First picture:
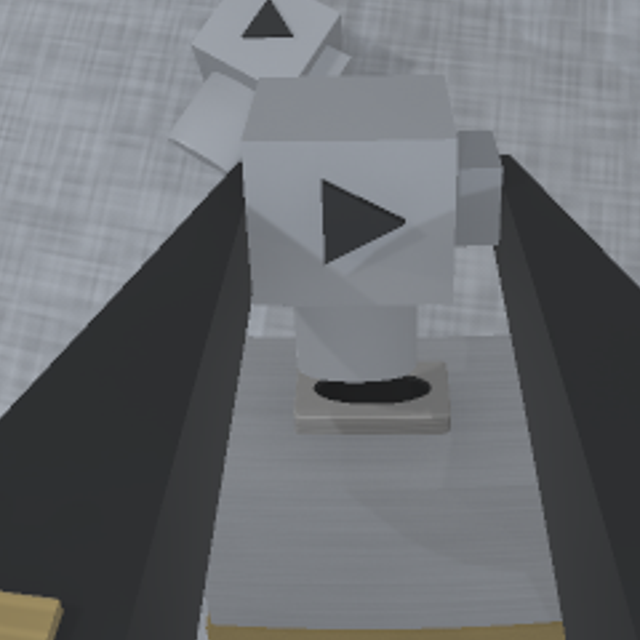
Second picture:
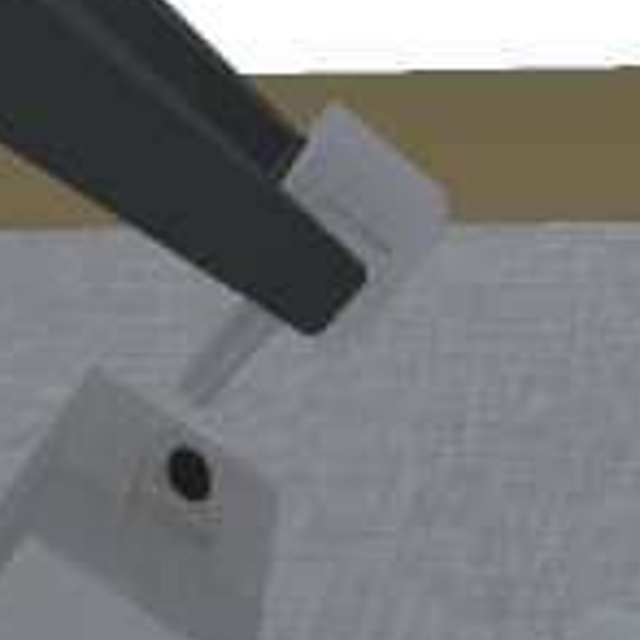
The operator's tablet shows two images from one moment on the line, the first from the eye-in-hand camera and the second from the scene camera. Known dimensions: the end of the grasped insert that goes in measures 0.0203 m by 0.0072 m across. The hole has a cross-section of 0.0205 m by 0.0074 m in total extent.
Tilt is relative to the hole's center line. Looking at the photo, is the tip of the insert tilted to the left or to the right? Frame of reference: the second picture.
To the left.

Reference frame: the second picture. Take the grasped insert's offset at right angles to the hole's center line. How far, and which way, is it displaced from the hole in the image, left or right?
8 mm left

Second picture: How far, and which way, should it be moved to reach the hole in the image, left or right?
8 mm right

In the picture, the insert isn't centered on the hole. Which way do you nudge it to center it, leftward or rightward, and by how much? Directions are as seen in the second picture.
Rightward, 8 mm

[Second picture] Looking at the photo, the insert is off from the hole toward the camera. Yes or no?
No

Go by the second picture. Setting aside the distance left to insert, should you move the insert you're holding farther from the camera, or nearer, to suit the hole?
Nearer

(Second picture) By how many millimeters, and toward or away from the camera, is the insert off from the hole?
2 mm away from the camera.
